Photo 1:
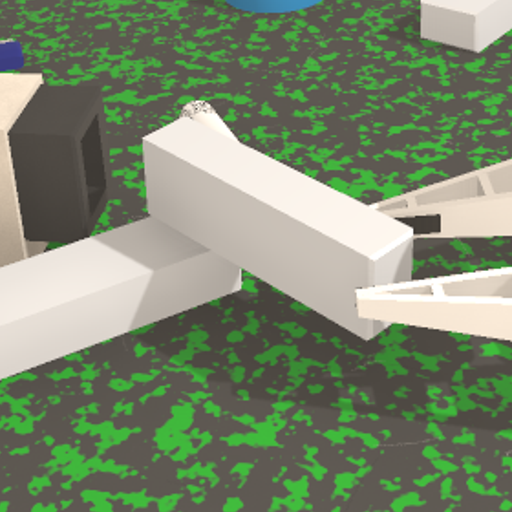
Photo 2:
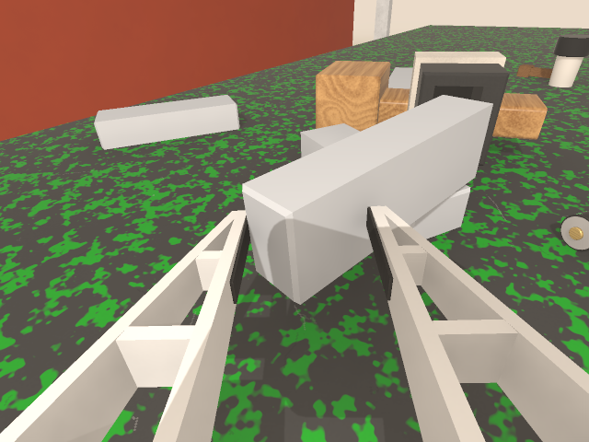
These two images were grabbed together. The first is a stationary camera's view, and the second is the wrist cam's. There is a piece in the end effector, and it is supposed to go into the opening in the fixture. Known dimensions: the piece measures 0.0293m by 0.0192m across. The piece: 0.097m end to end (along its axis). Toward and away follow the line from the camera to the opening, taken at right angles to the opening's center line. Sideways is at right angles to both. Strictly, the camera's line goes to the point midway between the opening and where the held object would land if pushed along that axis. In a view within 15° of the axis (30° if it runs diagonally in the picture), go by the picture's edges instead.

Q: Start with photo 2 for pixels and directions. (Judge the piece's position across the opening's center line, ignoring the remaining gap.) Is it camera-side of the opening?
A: Yes.
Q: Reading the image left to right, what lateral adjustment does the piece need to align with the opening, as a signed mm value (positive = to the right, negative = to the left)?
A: -1.2 mm
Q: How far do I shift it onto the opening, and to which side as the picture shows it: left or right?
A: 1.2 mm to the left
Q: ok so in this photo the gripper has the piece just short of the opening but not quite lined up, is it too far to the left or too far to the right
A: too far to the right
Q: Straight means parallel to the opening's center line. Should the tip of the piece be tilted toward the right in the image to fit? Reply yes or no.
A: no
